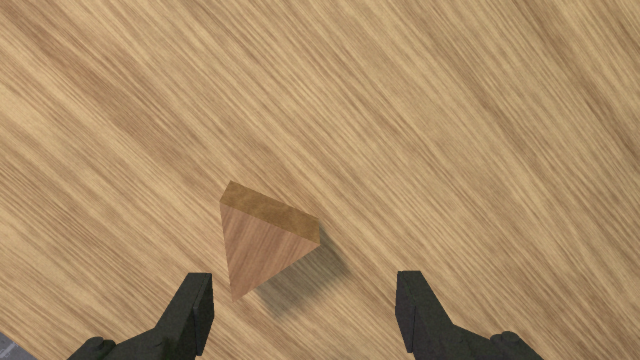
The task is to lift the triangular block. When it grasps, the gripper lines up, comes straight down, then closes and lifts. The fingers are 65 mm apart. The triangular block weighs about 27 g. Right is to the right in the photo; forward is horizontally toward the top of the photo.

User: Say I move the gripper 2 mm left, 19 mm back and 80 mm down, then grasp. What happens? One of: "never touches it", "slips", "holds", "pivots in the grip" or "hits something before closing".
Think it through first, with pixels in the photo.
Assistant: Open fingertips: (240, 246) and (363, 246)
Their height above the table: 19 mm
Way in: a finger hits the triangular block at (234, 276).
Answer: hits something before closing
